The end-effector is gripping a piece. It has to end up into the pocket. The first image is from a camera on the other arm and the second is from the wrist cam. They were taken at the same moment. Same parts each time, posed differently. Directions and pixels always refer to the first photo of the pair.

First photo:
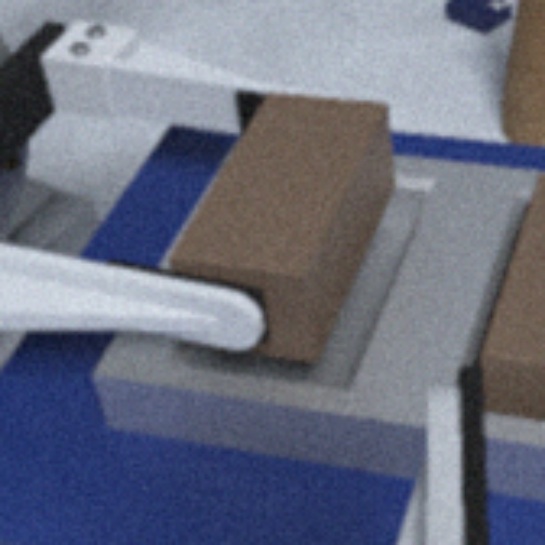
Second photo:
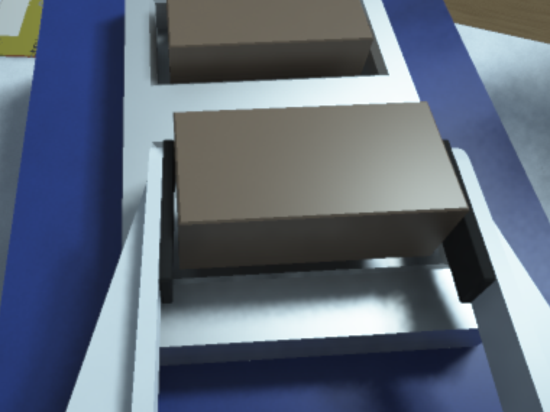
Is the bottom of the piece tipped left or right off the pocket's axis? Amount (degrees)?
0°
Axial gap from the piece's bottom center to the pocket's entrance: 0.3 mm

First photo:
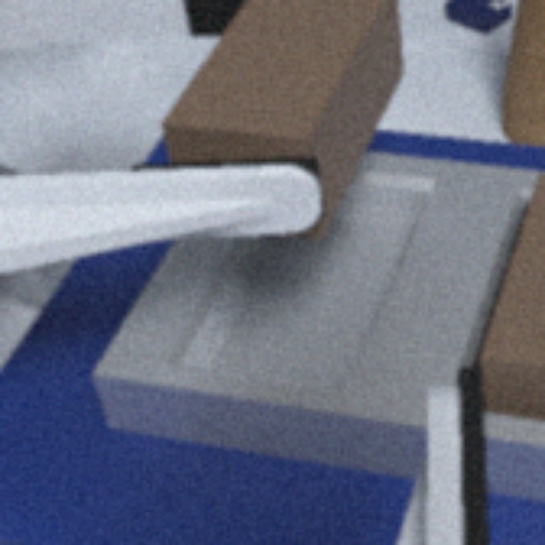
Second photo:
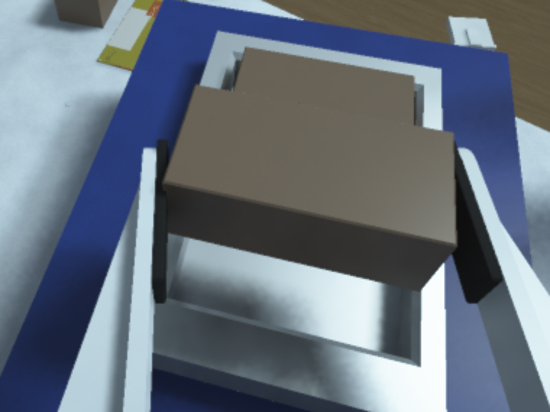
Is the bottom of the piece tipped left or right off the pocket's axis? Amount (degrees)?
0°
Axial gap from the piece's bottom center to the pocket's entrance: 29.4 mm
